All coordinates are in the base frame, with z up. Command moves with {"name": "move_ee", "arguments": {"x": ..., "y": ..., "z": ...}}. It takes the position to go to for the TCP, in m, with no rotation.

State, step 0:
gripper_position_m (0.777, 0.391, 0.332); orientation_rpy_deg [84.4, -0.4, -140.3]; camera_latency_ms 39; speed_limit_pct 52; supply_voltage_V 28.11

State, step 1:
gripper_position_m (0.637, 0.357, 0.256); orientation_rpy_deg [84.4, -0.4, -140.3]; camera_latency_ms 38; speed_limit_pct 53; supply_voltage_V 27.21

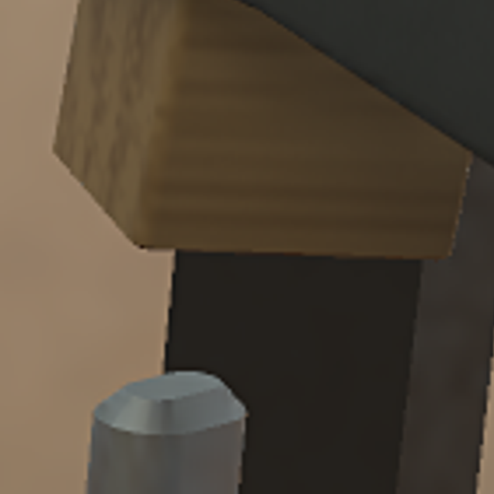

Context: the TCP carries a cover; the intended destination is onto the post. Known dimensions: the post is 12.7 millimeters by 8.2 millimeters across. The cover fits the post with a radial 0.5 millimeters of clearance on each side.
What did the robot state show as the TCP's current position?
(0.637, 0.357, 0.256)
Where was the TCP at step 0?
(0.777, 0.391, 0.332)
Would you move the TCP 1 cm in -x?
{"name": "move_ee", "arguments": {"x": 0.627, "y": 0.357, "z": 0.256}}
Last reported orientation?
[84.4, -0.4, -140.3]
